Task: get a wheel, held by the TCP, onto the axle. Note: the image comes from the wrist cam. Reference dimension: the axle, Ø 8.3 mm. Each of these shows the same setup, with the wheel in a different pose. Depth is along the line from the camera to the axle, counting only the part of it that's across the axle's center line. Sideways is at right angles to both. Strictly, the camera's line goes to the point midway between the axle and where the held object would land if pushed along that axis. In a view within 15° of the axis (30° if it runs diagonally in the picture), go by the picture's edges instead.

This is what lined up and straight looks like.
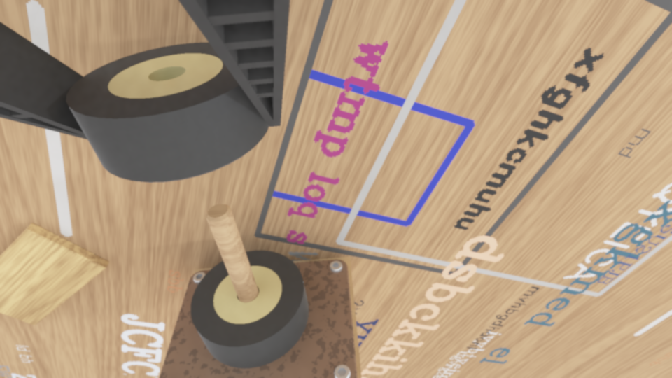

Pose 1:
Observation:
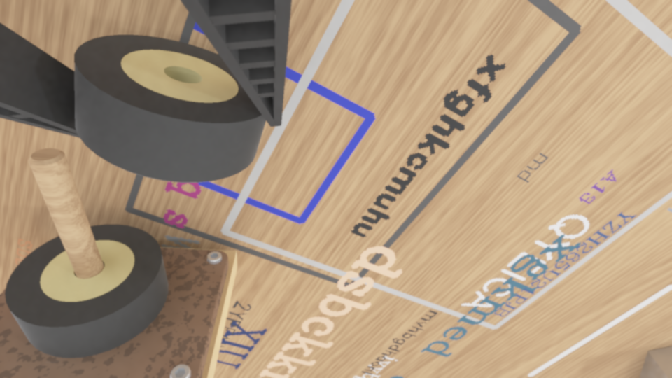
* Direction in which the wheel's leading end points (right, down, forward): [-0.36, 0.77, 0.53]

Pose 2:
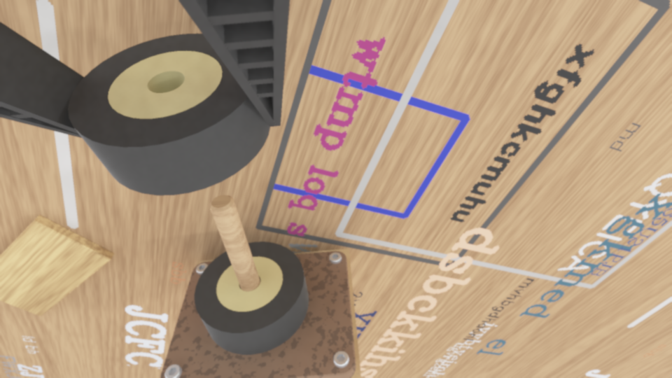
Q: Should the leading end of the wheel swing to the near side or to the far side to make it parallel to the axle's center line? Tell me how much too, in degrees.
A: 10.8 deg to the near side
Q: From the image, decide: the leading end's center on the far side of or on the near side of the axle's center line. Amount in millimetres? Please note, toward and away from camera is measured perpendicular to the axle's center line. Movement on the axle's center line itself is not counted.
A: 3.8 mm to the near side
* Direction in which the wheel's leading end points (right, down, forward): [0.05, 0.62, 0.78]

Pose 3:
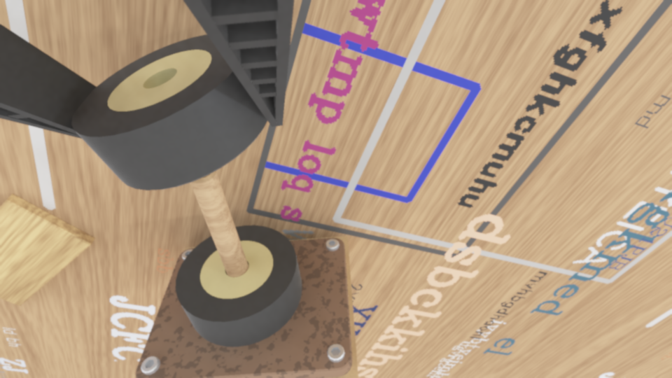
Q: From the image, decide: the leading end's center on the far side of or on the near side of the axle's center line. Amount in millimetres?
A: 1.3 mm to the near side
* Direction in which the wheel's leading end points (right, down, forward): [0.27, 0.68, 0.68]

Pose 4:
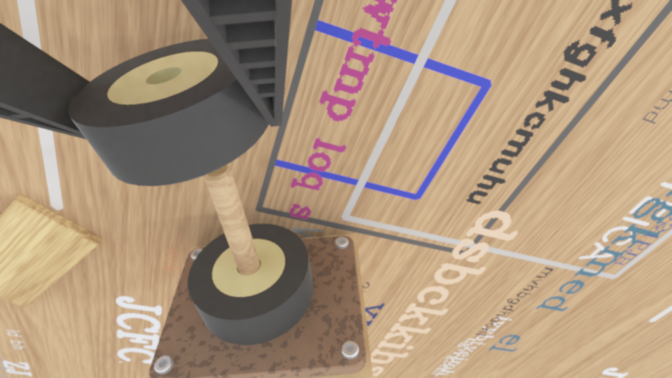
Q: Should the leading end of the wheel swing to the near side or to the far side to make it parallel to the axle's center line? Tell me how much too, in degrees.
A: 0.2 deg to the near side
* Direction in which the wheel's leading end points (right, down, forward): [0.16, 0.73, 0.66]

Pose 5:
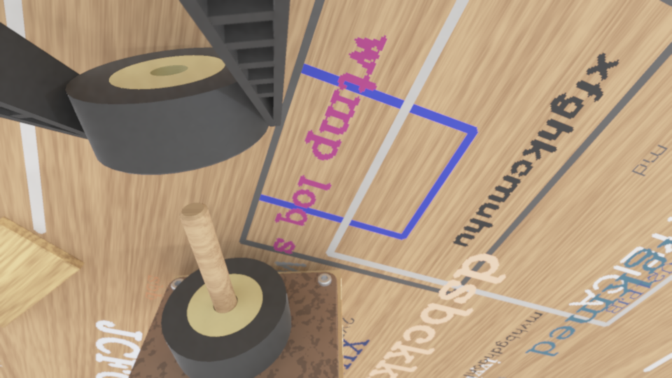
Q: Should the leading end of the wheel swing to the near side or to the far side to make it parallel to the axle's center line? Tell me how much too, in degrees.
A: 2.4 deg to the far side
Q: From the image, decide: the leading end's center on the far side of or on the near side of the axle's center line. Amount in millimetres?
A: 4.1 mm to the far side
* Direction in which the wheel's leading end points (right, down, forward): [0.04, 0.83, 0.56]

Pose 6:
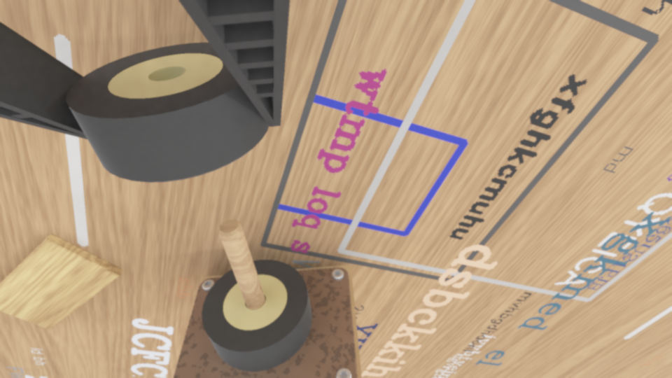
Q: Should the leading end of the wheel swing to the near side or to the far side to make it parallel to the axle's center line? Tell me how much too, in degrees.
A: 0.0 deg
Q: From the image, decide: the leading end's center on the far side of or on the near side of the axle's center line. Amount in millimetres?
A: 3.5 mm to the near side
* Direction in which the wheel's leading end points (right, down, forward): [0.07, 0.77, 0.63]

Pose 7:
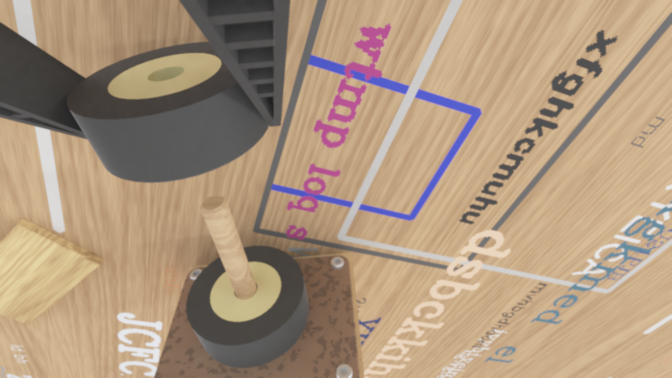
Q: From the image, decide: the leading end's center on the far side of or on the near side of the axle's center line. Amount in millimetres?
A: 2.5 mm to the far side
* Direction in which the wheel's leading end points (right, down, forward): [0.10, 0.77, 0.63]
